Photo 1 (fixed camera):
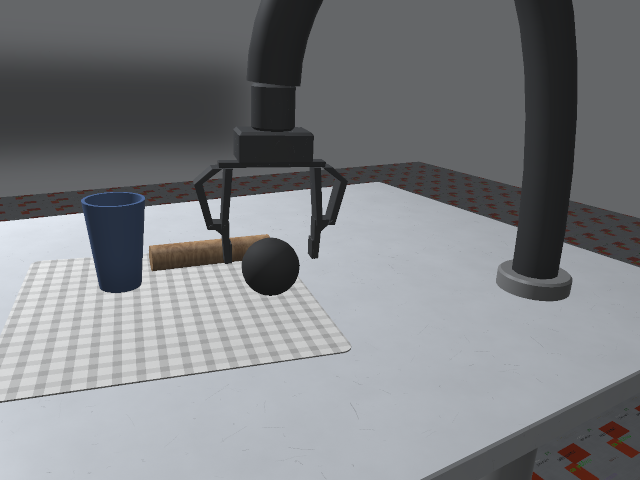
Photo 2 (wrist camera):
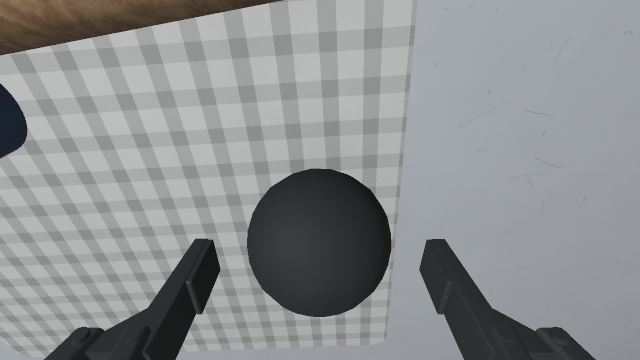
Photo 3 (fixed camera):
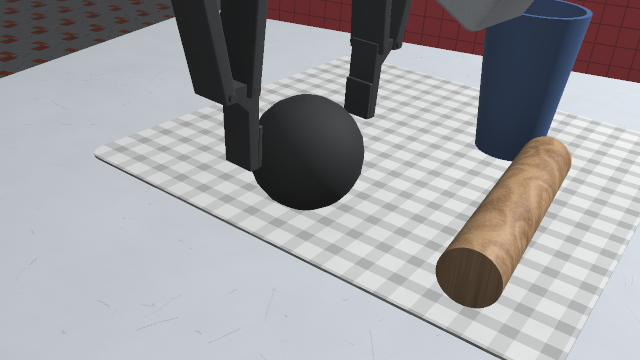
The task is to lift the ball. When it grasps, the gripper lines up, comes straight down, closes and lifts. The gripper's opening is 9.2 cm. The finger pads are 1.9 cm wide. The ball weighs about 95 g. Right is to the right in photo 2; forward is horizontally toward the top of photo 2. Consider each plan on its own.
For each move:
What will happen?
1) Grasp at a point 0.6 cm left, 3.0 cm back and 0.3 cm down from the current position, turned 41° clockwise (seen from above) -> It slips out as the fingers close.
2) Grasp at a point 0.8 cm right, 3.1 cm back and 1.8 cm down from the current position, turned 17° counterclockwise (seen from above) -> It slips out as the fingers close.
